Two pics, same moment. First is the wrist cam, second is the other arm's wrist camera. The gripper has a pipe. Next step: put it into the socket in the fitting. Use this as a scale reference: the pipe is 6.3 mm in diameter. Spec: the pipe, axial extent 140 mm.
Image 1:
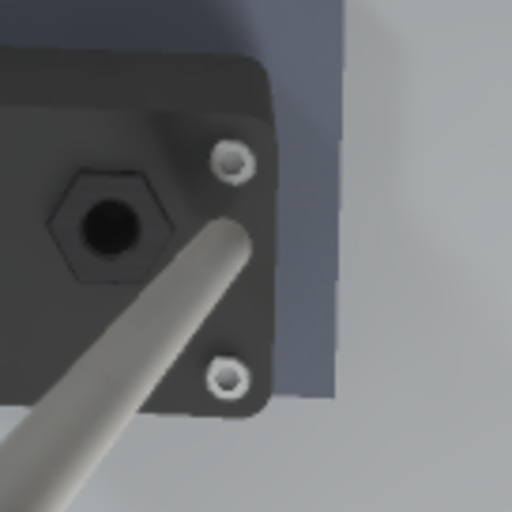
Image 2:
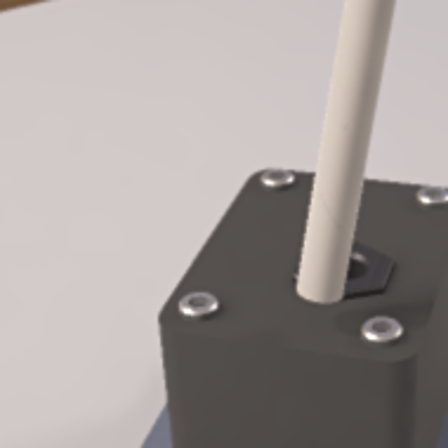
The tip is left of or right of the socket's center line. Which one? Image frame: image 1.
right

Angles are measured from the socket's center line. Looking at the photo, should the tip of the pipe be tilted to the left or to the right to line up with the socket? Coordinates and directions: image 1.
To the left.

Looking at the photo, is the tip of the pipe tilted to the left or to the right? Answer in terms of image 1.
To the right.

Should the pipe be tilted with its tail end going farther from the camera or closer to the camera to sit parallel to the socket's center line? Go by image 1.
farther
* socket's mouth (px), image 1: [110, 229]
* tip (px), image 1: [224, 245]
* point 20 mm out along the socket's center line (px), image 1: [101, 282]
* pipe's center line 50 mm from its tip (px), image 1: [155, 327]
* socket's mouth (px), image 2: [344, 265]
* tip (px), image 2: [319, 291]
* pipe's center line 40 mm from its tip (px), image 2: [369, 9]
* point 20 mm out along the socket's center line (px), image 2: [343, 143]
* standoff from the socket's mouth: 4 mm
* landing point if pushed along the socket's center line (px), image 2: [320, 316]
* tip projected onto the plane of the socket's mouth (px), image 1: [224, 235]
